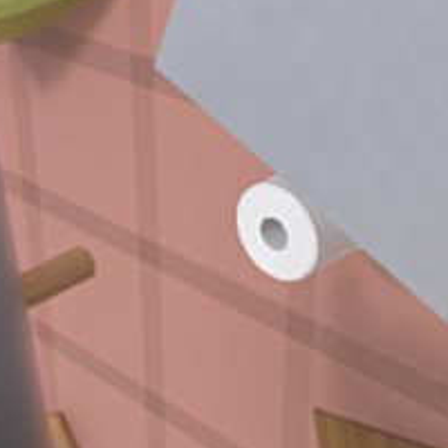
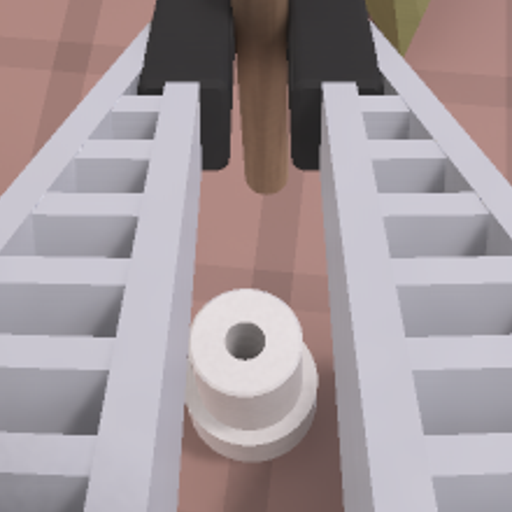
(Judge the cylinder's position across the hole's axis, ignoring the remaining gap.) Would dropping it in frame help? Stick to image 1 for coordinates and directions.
Yes

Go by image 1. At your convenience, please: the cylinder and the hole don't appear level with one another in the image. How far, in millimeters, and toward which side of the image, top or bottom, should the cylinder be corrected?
Toward the bottom, 8.0 mm

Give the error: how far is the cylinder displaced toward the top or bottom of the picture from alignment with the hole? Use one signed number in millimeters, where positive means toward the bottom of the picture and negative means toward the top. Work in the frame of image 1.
-8.0 mm

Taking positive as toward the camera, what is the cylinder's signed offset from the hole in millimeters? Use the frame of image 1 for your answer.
-6.7 mm
